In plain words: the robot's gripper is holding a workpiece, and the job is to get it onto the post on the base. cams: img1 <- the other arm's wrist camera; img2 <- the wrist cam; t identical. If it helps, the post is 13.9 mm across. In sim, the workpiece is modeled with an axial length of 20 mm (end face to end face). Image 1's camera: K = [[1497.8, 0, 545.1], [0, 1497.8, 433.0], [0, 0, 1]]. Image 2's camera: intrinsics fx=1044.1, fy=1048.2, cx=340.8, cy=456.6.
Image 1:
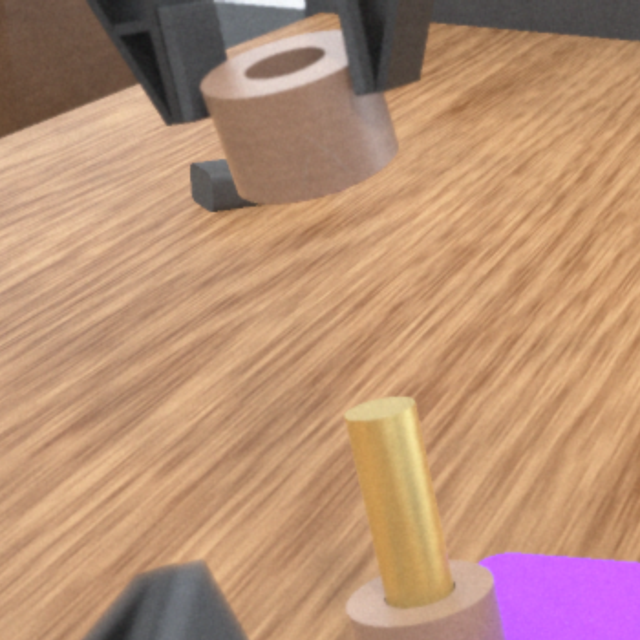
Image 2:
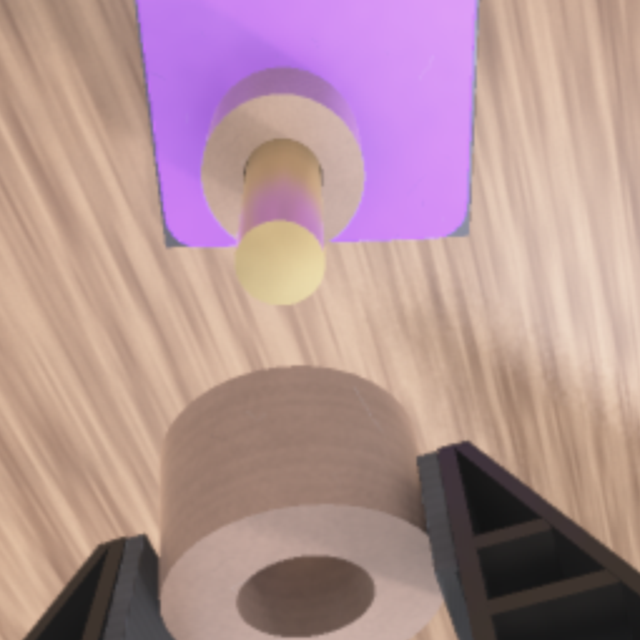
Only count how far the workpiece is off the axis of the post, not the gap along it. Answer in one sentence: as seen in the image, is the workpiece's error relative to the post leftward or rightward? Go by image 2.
Its error is rightward.

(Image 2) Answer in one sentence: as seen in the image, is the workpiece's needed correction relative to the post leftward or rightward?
Its needed correction is leftward.

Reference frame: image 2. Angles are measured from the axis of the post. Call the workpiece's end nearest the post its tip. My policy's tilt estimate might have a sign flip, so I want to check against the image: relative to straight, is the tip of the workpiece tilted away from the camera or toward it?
The tip is tilted toward the camera.

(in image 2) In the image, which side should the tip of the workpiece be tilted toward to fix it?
Right

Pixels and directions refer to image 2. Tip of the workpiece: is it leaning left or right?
Left.

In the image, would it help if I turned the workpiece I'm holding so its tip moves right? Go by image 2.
Yes

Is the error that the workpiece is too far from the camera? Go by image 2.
Yes

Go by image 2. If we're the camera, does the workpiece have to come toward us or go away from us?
toward us
